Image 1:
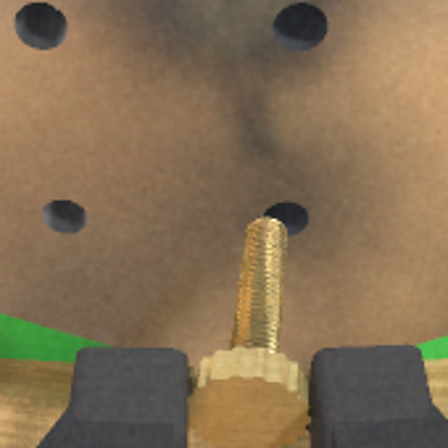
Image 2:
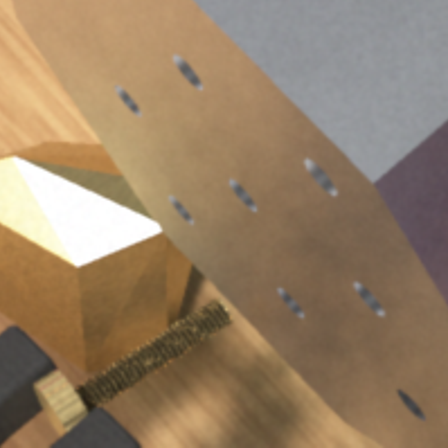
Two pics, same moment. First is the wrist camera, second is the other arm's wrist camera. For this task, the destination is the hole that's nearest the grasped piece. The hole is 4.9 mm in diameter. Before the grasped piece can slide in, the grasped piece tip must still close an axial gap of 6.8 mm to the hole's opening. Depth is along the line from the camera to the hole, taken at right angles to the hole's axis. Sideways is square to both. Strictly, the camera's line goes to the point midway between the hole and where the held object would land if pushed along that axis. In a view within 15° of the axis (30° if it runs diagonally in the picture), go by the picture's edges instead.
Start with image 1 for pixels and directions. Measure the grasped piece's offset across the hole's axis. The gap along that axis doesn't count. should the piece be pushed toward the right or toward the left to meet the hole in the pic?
toward the right
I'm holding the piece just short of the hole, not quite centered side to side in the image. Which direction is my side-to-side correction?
Rightward.
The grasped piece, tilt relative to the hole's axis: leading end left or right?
right
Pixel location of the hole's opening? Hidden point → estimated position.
(285, 219)
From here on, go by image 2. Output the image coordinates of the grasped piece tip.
(225, 309)
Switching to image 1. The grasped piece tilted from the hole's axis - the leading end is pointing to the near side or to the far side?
far side
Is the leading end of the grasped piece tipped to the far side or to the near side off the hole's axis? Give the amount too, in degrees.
far side, 5.8°
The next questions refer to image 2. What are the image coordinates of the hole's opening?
(291, 303)
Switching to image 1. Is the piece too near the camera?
Yes
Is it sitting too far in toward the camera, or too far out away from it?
Too far in toward the camera
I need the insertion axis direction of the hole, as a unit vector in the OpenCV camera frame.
[0.01, -0.52, 0.85]
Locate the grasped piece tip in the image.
(266, 232)
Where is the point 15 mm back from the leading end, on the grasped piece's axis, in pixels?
(254, 347)
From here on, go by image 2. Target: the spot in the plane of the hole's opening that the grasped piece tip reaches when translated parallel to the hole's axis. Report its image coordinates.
(269, 271)
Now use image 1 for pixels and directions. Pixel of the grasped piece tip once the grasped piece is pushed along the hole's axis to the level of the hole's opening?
(263, 186)
